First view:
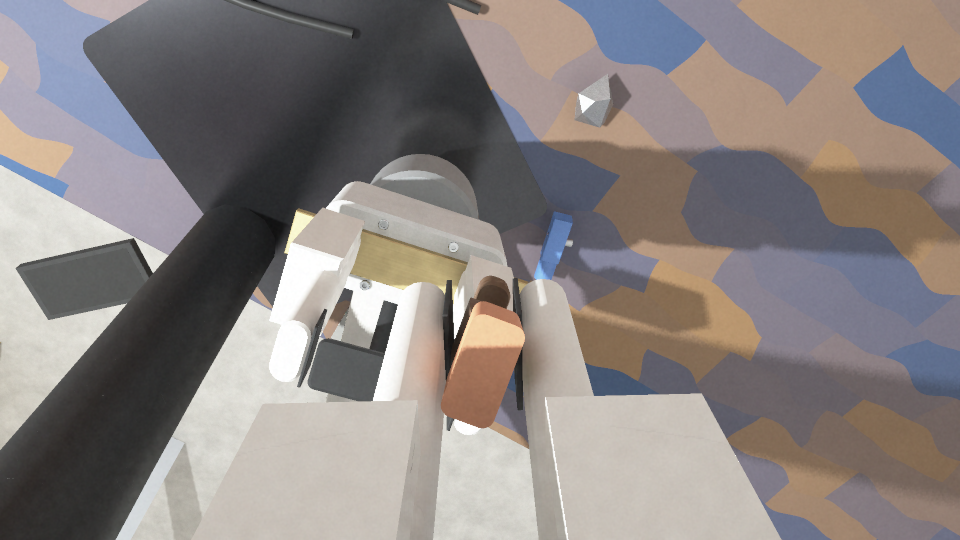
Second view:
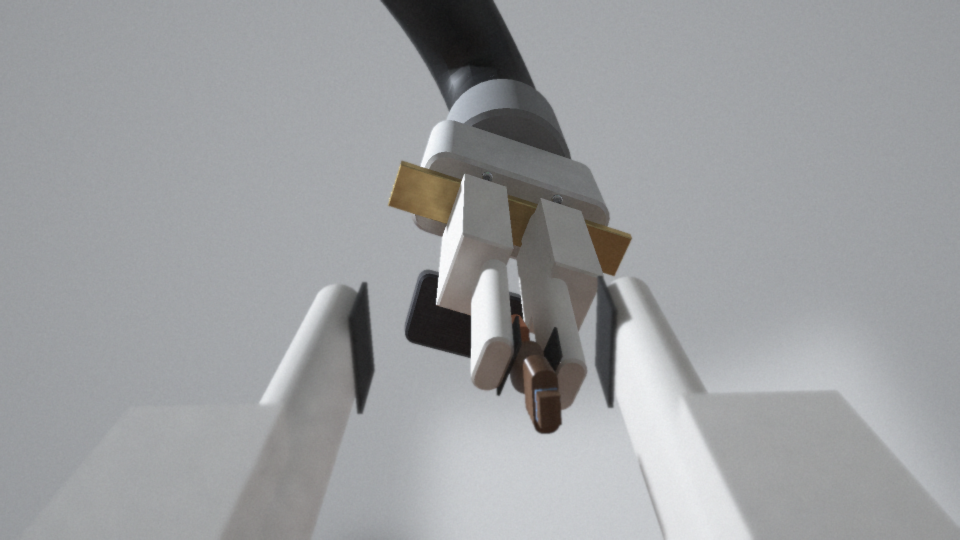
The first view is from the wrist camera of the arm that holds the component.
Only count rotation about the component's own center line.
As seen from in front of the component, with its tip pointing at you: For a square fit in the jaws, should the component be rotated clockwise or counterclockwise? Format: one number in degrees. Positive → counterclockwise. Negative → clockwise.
-22
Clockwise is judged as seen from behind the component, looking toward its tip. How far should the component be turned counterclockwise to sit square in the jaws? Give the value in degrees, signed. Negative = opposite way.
+22
